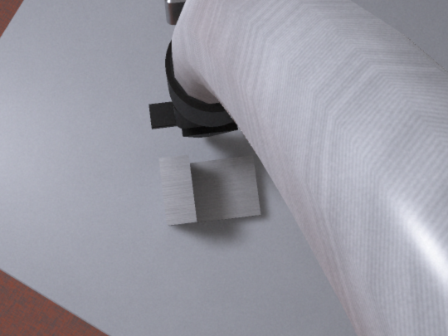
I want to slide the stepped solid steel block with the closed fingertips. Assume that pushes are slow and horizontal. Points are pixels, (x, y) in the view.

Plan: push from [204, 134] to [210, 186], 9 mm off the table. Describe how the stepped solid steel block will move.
It slides, and turns clockwise by about 15° (seen from above).
